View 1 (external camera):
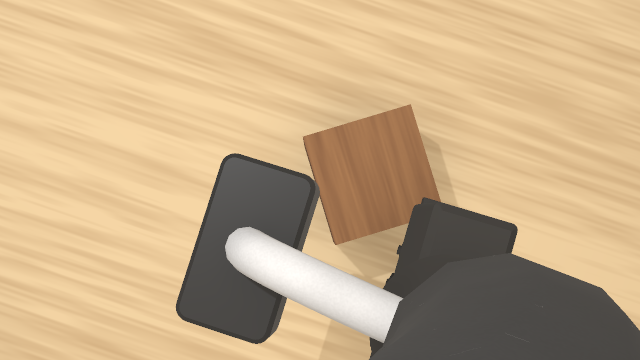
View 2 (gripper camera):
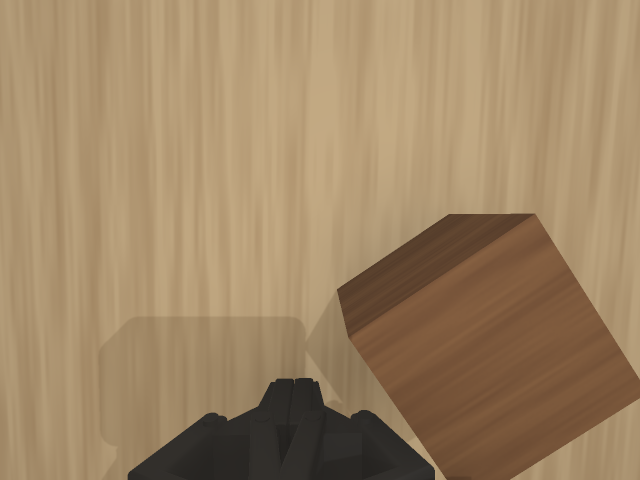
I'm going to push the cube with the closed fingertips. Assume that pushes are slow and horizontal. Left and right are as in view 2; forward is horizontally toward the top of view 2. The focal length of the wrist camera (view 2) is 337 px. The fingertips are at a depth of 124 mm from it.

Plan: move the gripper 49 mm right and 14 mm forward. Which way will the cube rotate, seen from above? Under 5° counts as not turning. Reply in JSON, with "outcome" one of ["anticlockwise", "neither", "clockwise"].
{"outcome": "anticlockwise"}

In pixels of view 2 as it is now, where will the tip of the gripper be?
[428, 368]

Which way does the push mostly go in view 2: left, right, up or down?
right

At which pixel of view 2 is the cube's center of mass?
[455, 328]
